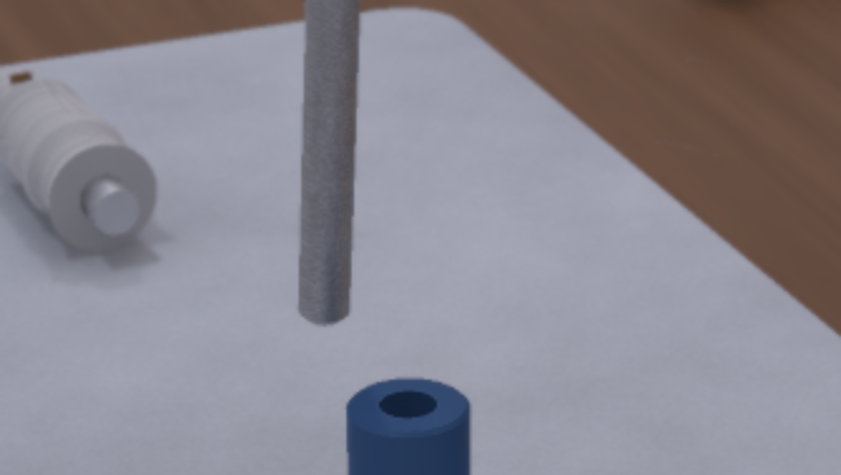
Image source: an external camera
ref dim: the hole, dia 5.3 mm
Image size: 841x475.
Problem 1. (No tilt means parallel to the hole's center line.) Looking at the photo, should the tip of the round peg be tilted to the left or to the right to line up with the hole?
To the right.

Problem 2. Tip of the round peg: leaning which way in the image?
Left

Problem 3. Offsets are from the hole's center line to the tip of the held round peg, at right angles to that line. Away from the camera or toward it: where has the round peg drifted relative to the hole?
Away from it

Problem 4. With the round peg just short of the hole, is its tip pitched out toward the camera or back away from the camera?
Back away from the camera

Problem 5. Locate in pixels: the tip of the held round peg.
[323, 317]

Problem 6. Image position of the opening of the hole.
[408, 404]

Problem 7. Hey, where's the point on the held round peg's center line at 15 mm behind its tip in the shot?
[328, 175]

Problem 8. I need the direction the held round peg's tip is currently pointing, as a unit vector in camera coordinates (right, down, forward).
[-0.06, 0.85, 0.53]

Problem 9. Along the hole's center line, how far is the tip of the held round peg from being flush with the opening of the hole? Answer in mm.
1.6 mm

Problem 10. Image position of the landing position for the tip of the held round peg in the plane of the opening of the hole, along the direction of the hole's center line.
[324, 332]

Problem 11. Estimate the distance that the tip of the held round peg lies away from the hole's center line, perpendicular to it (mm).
17.0
